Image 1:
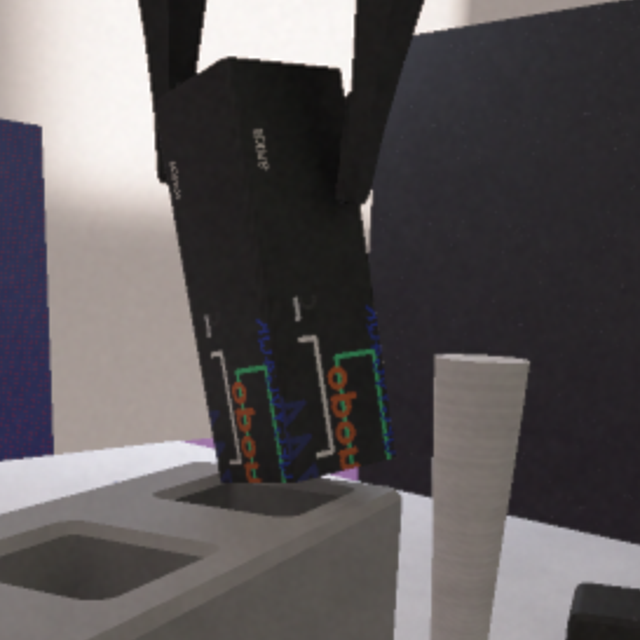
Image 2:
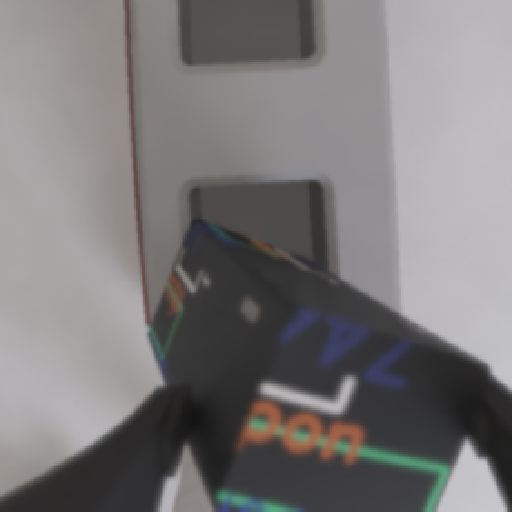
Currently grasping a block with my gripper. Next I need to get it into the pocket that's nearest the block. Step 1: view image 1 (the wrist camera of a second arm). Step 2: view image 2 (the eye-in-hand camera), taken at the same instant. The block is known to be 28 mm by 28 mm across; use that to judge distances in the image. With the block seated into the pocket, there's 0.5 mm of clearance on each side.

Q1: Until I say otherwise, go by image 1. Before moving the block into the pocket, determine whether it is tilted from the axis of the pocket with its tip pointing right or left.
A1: Right

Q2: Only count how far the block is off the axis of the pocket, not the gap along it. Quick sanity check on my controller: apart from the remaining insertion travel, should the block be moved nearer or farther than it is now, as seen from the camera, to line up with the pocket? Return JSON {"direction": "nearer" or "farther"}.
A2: {"direction": "nearer"}

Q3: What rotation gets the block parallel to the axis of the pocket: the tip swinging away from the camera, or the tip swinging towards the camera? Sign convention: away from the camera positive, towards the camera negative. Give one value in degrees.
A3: 5.1

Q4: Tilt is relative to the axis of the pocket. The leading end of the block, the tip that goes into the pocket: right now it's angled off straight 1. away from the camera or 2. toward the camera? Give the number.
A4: 2

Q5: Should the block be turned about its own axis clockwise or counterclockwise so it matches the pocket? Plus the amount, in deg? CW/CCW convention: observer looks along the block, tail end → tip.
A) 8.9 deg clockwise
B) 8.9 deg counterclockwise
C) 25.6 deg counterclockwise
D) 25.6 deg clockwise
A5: C

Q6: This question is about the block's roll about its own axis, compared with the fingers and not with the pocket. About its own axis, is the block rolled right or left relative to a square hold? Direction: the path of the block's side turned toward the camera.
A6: Left
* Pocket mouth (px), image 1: [257, 491]
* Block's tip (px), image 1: [307, 469]
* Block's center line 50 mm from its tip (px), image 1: [268, 226]
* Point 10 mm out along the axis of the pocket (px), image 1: [258, 443]
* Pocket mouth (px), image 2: [260, 251]
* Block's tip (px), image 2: [230, 301]
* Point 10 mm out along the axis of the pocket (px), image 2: [261, 261]
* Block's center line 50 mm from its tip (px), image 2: [297, 376]
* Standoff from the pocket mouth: 4 mm
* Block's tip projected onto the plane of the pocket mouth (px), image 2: [231, 296]
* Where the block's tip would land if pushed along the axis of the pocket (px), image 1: [307, 487]

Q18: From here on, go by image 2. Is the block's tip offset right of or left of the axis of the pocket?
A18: Left

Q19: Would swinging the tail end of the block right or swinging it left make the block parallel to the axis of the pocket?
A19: Left

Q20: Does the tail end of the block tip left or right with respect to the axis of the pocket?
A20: Right

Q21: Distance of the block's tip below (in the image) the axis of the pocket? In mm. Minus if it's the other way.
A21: 10

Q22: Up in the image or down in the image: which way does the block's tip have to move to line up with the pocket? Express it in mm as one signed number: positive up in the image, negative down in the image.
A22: 10
